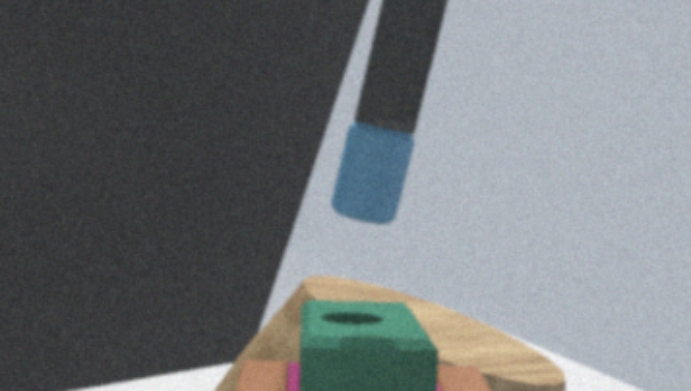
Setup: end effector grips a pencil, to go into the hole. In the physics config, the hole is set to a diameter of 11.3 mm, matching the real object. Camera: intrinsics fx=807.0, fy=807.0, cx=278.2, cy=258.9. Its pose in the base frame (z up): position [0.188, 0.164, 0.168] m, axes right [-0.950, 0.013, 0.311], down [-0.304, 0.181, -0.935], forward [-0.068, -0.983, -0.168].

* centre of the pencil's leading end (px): (361, 217)
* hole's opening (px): (351, 318)
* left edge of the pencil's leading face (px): (335, 211)
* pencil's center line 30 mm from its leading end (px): (407, 30)
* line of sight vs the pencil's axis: 81 deg
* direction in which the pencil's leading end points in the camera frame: [-0.21, 0.95, 0.22]
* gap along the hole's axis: 19.6 mm
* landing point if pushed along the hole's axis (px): (357, 334)
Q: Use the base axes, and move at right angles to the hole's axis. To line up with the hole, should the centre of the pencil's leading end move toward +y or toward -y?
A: -y
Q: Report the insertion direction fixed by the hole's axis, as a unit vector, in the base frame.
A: [-0.29, 0.05, -0.95]
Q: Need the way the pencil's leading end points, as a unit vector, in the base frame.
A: [-0.10, -0.05, -0.99]
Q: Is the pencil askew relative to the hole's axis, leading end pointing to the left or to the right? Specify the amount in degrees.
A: left, 12 deg
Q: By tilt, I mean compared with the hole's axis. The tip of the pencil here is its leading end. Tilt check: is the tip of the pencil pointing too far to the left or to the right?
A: left
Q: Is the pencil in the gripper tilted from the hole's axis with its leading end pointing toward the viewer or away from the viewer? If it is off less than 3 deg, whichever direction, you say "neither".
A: away
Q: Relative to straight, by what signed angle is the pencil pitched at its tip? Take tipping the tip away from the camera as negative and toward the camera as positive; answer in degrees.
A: -4°
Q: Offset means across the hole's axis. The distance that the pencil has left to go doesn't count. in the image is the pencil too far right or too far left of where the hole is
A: too far right
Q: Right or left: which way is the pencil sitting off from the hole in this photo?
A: right
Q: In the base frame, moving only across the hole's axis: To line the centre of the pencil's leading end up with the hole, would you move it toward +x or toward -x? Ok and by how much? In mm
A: -x, 0.6 mm
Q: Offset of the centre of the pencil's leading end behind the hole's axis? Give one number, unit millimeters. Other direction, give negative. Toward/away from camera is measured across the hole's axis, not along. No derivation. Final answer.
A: -13.5
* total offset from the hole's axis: 13.6 mm
